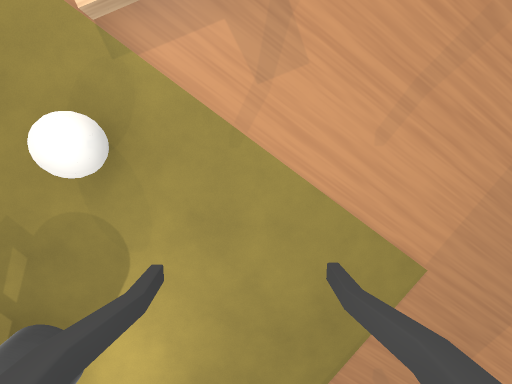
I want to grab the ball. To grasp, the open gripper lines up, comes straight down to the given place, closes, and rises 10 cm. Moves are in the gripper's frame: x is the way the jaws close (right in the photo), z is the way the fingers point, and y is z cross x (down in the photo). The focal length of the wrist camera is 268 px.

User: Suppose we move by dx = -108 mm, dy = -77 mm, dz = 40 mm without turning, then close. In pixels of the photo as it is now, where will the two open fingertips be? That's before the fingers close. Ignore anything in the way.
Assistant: [9, 139] and [156, 140]

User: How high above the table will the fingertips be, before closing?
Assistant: 28 mm

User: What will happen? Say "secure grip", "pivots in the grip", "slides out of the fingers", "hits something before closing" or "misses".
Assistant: secure grip

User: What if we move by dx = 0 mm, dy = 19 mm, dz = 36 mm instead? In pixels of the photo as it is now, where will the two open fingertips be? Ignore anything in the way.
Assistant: [179, 273] and [310, 272]

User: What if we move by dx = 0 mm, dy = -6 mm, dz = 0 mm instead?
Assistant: [163, 263] and [327, 261]

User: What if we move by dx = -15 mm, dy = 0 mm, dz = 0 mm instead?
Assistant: [138, 273] and [302, 271]

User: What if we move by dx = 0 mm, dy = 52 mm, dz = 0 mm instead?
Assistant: [168, 350] and [322, 347]

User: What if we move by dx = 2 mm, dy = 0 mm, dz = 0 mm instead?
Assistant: [166, 273] and [329, 271]

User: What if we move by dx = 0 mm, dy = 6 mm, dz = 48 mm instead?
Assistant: [183, 249] and [307, 248]

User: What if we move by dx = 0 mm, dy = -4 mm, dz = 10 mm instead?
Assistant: [168, 259] and [322, 258]
